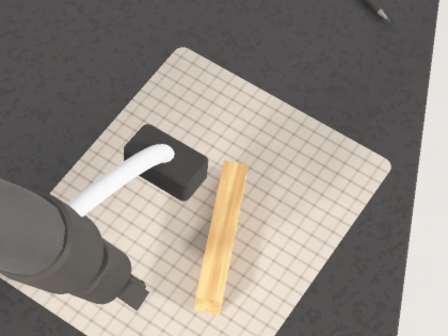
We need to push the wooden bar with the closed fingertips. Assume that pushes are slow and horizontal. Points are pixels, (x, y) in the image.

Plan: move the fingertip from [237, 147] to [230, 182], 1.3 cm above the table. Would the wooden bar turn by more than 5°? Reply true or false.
false
